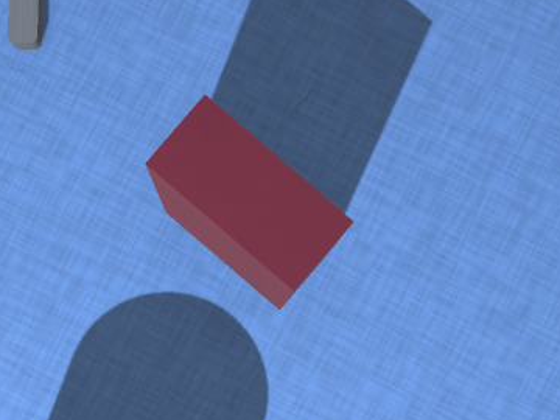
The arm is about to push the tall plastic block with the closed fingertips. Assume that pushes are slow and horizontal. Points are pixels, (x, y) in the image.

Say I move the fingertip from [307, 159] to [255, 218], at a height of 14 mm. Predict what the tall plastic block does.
It slides along with almost no turn.
